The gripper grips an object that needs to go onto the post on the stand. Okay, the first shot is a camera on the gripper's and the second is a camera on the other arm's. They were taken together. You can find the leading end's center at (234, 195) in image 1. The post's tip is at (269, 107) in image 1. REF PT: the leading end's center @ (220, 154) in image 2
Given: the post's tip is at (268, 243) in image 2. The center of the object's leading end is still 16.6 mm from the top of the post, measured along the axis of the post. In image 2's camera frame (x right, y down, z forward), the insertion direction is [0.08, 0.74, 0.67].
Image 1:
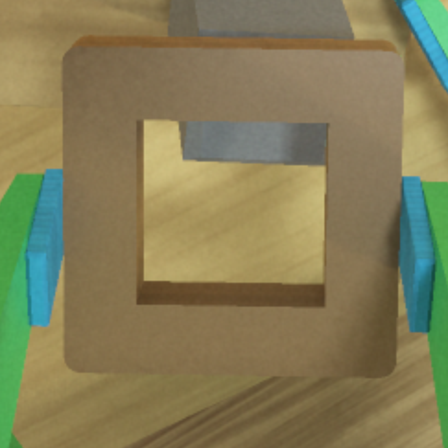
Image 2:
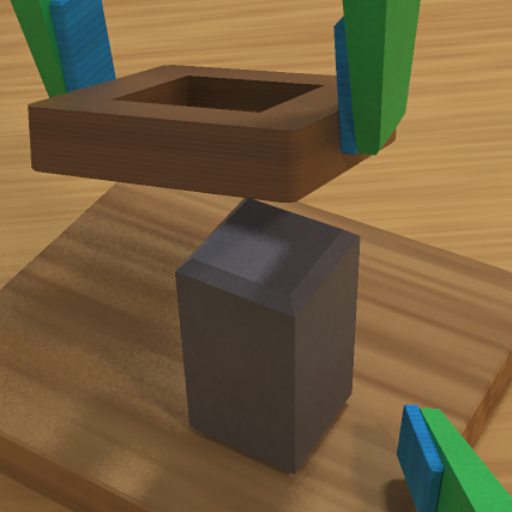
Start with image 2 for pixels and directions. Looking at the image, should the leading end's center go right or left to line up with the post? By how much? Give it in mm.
right, 6.6 mm

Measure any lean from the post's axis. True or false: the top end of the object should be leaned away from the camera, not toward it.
False

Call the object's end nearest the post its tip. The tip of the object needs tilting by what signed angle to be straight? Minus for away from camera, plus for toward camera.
-22°

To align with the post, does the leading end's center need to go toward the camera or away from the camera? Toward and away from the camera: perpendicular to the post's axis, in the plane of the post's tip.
toward

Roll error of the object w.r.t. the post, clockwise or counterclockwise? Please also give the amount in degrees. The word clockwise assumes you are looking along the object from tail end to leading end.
counterclockwise, 6°

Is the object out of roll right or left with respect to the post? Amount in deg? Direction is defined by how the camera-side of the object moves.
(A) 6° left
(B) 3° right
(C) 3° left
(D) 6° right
D

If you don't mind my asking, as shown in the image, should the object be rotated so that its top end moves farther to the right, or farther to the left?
Its top end should move 2° farther to the left.
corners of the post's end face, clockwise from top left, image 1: (213, 50), (340, 57), (321, 162), (199, 157)
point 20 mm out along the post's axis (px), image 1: (287, 194)
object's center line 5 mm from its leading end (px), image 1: (232, 205)
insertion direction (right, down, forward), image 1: [-0.12, -0.49, 0.86]
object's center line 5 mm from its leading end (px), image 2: (220, 120)
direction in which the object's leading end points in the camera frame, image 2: [0.02, 0.94, 0.34]
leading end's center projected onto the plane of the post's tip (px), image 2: (225, 242)
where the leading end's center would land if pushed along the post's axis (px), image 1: (222, 123)

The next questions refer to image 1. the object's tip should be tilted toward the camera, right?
yes

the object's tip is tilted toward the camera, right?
no

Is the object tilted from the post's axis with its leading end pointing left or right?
right

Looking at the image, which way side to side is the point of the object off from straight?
Right
